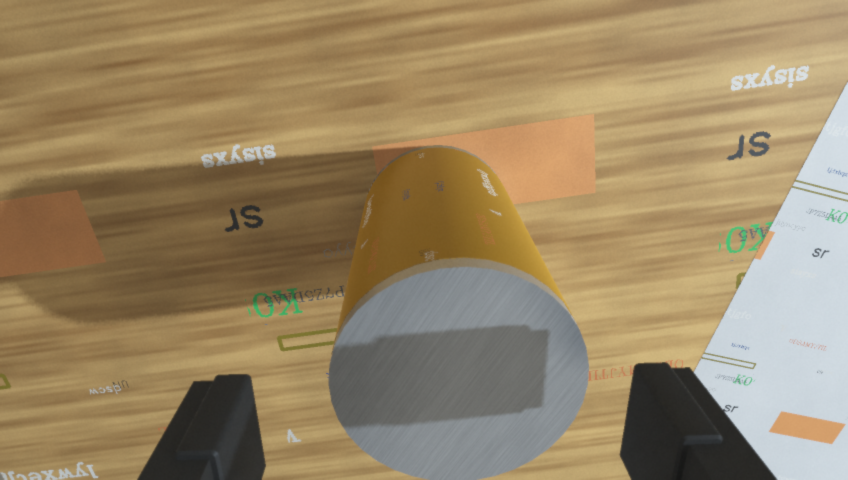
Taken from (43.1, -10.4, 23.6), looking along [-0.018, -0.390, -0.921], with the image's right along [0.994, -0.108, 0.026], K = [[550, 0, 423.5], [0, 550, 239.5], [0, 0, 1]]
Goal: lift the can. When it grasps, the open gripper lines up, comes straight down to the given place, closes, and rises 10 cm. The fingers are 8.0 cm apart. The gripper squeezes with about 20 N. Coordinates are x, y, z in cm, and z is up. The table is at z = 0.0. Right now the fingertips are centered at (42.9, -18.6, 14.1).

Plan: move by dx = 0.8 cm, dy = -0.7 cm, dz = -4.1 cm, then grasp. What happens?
It's held firmly, and lifts cleanly.
